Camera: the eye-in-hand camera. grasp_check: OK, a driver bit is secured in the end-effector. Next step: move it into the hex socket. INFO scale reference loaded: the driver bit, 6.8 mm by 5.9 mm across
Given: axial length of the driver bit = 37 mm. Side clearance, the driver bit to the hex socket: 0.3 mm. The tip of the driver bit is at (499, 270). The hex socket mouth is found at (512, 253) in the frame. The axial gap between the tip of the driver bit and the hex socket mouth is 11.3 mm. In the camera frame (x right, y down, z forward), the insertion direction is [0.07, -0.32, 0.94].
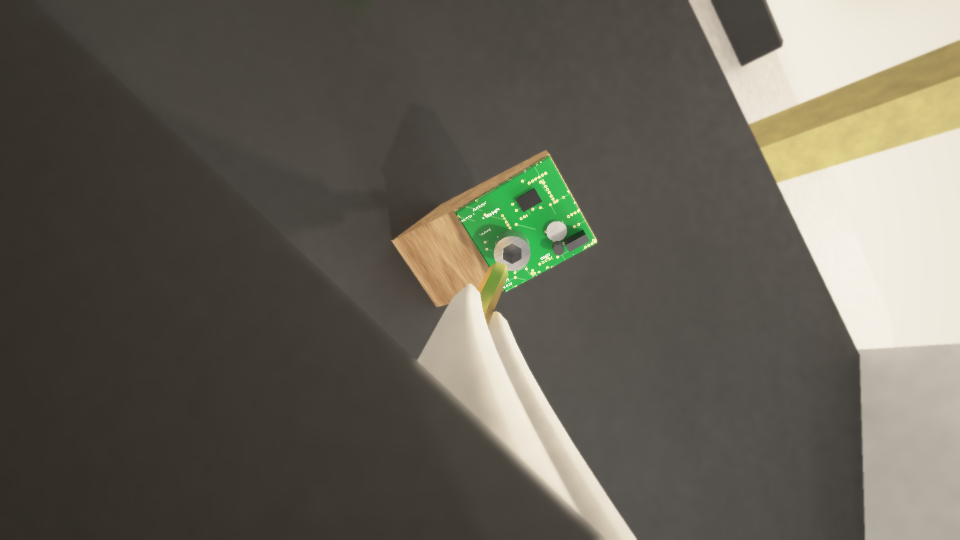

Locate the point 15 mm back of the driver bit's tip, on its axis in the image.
(490, 288)
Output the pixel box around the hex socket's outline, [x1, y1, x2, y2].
[502, 244, 521, 263]
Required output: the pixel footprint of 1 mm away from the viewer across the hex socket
2.8
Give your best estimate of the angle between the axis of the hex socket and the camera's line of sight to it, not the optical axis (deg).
17°
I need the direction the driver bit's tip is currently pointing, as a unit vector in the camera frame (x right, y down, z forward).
[0.21, -0.36, 0.91]
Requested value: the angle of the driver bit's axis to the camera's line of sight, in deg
23°
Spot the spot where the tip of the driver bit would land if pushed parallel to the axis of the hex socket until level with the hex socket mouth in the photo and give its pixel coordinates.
(500, 260)
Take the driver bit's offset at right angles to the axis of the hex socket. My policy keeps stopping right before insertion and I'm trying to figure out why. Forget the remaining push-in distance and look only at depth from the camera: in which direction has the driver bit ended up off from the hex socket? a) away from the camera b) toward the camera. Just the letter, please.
a
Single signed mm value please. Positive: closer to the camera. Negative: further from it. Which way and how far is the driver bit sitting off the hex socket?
-2.6
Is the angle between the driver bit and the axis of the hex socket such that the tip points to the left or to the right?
Right
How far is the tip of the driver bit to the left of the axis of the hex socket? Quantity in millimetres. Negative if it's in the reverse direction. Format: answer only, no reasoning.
+4.0
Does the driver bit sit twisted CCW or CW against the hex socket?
It sits twisted 11° CCW.
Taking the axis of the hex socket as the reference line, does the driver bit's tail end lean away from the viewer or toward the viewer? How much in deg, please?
Away, 3°
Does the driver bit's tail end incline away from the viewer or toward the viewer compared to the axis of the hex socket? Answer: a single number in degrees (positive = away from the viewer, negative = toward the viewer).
+3
